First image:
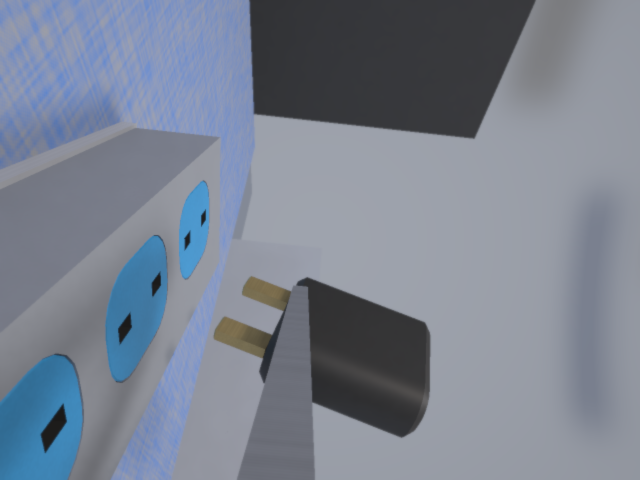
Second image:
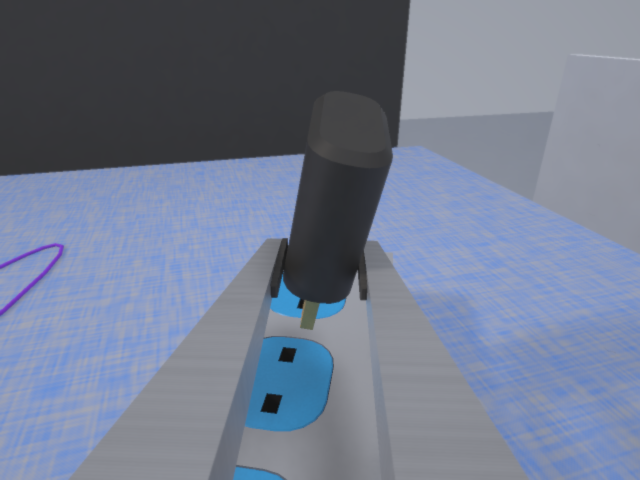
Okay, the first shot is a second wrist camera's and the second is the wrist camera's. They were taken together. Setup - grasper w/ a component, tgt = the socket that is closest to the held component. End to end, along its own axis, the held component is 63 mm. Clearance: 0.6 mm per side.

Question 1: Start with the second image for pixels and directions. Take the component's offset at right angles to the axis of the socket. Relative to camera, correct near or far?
Near

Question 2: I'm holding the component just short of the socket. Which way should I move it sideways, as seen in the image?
Left.

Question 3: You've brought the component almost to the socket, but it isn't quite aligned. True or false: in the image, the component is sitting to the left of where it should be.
False

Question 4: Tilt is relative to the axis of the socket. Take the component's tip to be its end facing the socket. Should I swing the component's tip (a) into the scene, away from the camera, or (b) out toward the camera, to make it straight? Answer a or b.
b

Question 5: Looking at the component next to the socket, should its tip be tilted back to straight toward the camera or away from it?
Its tip should be tilted back toward the camera.

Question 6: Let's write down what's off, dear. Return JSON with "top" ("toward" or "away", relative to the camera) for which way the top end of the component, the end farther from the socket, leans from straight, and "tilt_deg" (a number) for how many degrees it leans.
{"top": "toward", "tilt_deg": 12}

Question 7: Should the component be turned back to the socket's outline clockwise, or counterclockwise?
clockwise

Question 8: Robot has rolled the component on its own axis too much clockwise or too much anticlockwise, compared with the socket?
anticlockwise

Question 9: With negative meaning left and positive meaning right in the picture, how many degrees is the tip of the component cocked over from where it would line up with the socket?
-9°

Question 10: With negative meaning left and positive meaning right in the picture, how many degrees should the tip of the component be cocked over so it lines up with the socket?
9°

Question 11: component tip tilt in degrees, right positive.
-9
